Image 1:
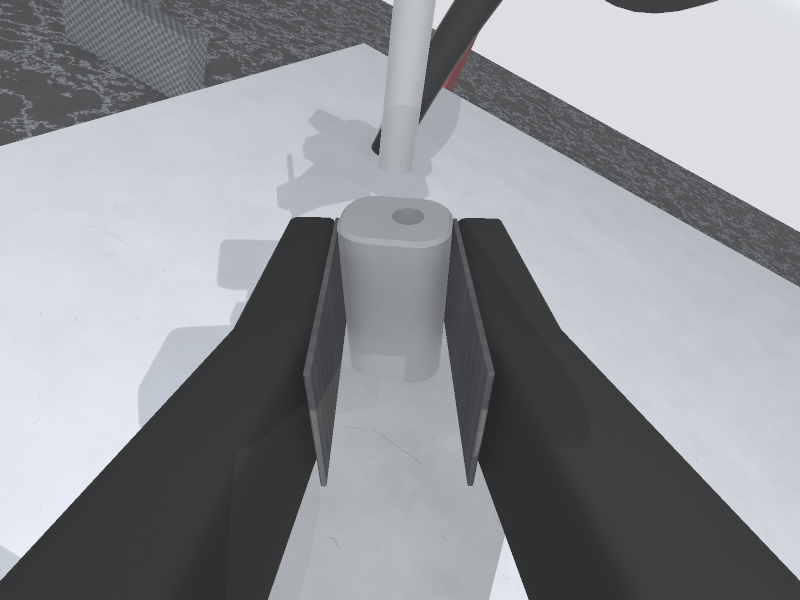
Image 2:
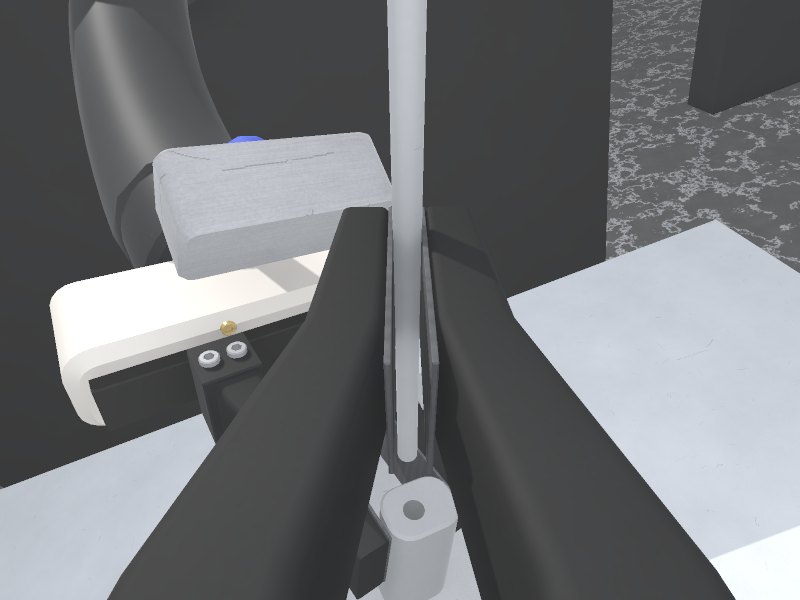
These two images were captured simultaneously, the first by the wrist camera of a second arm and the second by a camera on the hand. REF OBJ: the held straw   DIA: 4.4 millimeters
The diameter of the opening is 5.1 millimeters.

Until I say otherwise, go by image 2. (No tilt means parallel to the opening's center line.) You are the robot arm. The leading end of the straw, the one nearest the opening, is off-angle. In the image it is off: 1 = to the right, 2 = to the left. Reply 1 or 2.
1
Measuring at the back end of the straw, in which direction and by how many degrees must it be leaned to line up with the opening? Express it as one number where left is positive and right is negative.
-3°
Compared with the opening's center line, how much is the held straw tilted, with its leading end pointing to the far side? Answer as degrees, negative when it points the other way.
+7
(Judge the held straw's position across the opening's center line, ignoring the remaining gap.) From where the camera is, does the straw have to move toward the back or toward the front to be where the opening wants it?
front
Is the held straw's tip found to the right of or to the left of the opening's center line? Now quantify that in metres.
0.003 m left
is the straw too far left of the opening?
yes
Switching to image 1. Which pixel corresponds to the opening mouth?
x=408, y=216
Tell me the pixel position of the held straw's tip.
x=395, y=167
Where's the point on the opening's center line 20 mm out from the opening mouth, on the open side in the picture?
x=410, y=80
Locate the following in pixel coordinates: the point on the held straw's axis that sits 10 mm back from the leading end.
x=404, y=85
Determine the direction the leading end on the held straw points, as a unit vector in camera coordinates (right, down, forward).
[-0.12, 0.78, 0.62]
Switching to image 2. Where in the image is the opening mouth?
x=413, y=509
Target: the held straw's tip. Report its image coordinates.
x=407, y=453
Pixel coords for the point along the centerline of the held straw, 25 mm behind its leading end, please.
x=407, y=378
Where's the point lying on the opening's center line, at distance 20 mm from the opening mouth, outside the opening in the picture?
x=420, y=451
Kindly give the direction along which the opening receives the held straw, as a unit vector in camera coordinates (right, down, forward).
[-0.06, 0.85, 0.53]
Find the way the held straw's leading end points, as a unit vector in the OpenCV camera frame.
[0.01, 0.78, 0.62]
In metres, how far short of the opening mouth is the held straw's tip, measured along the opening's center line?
0.011 m
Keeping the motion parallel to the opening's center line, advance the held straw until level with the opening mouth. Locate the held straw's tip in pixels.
x=404, y=484
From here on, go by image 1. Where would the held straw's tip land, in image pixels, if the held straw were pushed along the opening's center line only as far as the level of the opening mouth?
x=395, y=240
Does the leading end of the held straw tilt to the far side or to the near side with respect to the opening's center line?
near side
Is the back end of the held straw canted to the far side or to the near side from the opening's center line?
far side
